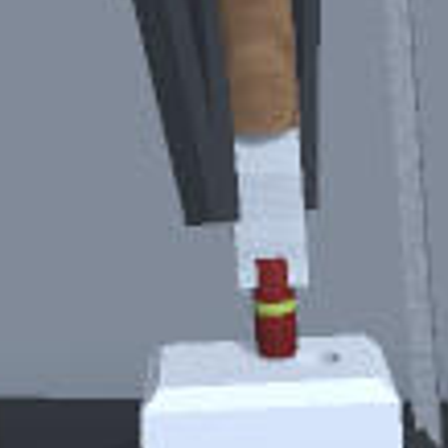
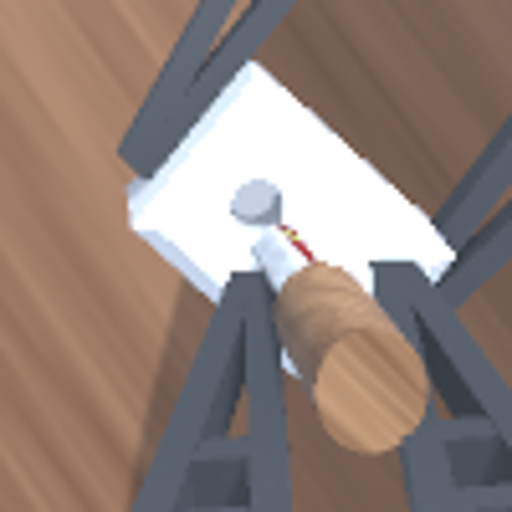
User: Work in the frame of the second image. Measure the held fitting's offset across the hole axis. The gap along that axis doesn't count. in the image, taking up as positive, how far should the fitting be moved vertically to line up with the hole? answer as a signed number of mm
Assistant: +3.6 mm

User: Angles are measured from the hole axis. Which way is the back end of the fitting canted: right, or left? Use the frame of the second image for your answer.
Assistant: It's canted right.

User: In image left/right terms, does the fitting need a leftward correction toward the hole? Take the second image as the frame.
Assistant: Yes
